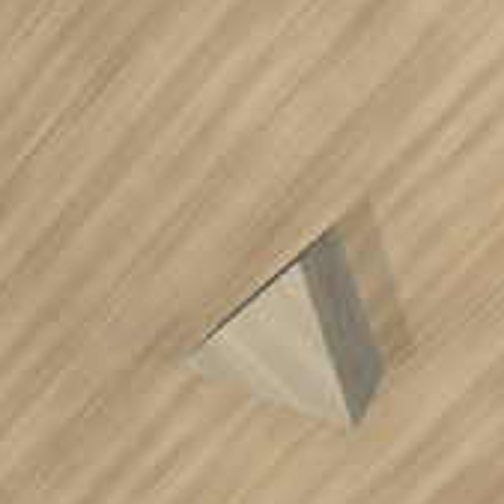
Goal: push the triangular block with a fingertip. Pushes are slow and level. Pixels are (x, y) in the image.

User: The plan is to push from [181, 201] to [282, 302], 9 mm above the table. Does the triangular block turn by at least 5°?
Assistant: No
